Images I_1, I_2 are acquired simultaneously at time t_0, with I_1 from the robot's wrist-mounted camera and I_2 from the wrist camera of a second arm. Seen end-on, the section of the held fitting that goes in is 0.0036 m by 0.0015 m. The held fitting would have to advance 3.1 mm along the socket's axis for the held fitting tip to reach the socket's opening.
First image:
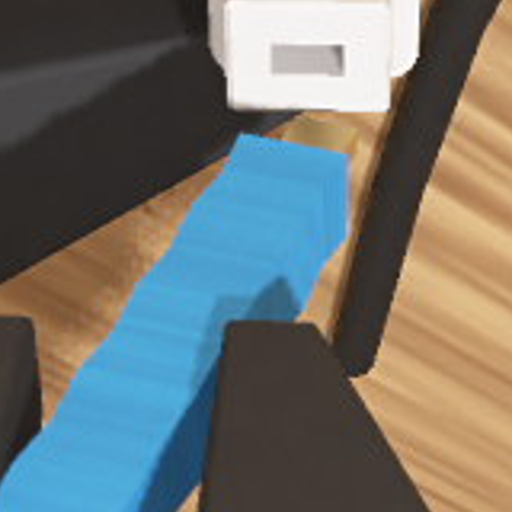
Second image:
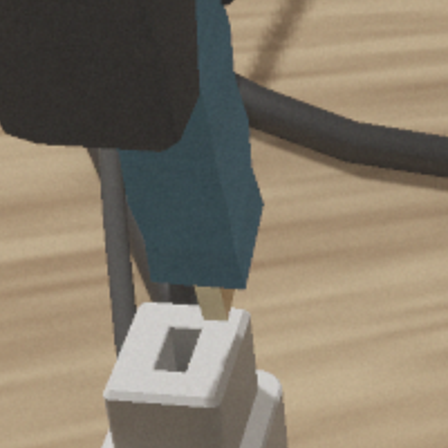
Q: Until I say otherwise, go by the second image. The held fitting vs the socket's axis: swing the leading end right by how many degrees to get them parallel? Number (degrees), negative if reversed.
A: -4
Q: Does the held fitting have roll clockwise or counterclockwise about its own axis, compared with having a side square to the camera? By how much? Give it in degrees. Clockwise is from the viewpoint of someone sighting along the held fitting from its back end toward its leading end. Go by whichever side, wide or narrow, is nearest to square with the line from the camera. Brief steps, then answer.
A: Across its leading end, its midline runs from [209, 295] to [233, 297]
Square to the camera, that would run from [209, 299] to [233, 294]
So it's rolled about 22° clockwise
So: 22° clockwise
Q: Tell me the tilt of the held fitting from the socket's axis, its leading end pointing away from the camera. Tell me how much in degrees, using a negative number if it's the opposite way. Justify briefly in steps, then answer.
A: If it were straight, the held fitting would be seen about 53° from end-on
It's seen about 36° from end-on
Its back end leans 53 - 36 = 17° towards the camera, so its leading end points away from the camera
So: 17
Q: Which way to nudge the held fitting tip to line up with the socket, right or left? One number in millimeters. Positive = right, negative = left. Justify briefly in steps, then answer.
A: Leading end at [221, 296], socket at [177, 348]
Gap along the axis ≈ 3.1 mm
Pushed straight in, it lands at [226, 338]
Its miss has a component of 49.7 px right
Scale that way ≈ 16.78 px/mm
Offset = 49.7 / 16.78 = 3.0 mm
So: -3.0
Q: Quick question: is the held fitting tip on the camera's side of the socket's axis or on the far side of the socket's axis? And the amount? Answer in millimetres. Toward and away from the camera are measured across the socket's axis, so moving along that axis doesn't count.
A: 0.4 mm to the far side
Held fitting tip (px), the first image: [327, 132]
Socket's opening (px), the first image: [307, 61]
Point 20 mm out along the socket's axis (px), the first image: [284, 273]
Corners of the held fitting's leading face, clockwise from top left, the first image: [297, 115], [358, 127], [358, 149], [297, 138]
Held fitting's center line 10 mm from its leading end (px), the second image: [195, 188]
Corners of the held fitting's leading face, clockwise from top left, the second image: [214, 271], [239, 273], [228, 323], [203, 321]
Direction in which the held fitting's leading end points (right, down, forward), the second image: [0.04, 0.47, 0.88]
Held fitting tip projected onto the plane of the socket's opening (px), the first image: [330, 102]
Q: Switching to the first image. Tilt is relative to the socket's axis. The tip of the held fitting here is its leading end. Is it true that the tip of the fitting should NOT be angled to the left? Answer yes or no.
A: no
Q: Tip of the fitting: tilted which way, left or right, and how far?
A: 17° to the right
